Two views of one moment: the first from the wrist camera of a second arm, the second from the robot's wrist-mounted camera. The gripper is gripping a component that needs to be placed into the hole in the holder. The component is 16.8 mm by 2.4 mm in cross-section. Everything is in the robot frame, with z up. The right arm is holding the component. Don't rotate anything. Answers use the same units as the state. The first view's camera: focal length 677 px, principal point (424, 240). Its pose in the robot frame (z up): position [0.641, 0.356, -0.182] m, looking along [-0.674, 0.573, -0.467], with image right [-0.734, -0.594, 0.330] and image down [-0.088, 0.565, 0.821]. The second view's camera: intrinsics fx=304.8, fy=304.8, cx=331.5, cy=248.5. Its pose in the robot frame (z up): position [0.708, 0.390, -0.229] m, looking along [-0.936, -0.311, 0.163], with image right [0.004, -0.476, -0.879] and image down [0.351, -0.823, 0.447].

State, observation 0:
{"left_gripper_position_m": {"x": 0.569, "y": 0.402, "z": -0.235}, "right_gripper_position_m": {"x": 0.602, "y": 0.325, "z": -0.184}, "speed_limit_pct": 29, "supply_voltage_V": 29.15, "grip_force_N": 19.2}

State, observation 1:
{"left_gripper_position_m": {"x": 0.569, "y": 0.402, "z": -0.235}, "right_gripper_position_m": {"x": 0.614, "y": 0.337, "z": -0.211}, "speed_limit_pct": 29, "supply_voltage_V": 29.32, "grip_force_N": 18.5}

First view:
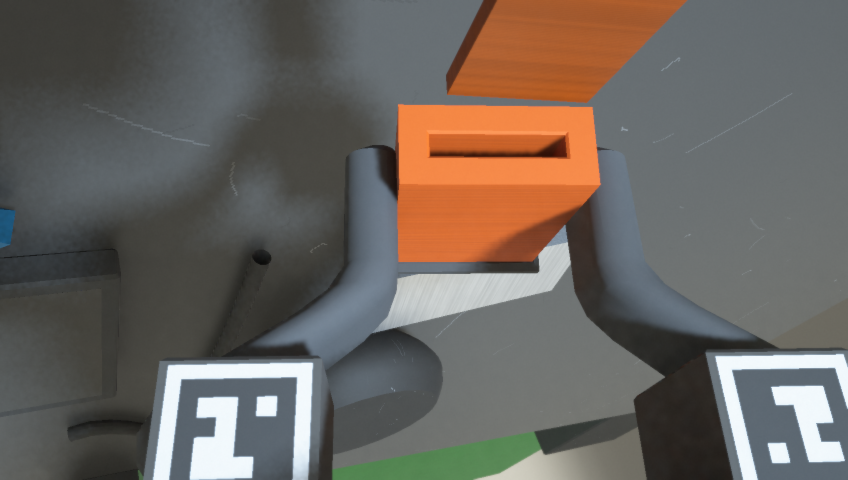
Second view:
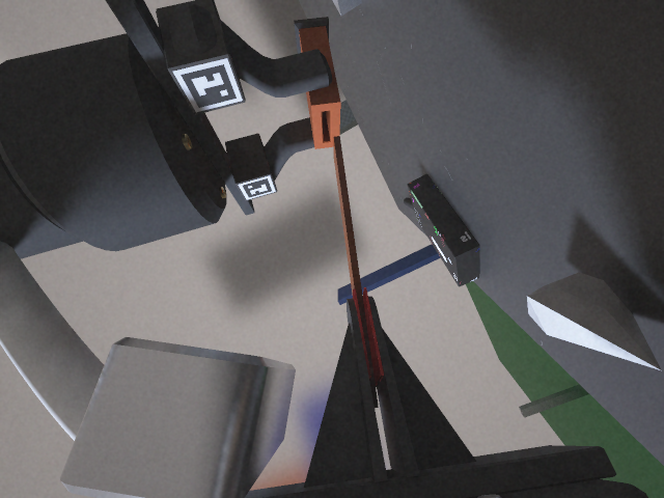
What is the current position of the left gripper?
{"x": 0.569, "y": 0.402, "z": -0.235}

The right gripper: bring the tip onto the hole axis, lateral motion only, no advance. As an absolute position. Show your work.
Now at {"x": 0.614, "y": 0.337, "z": -0.211}
Move by {"x": 0.001, "y": 0.001, "z": 0.002}
x: 0.614 + 0.001 = 0.615
y: 0.337 + 0.001 = 0.338
z: -0.211 + 0.002 = -0.209
Answer: {"x": 0.615, "y": 0.338, "z": -0.209}

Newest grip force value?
18.5 N
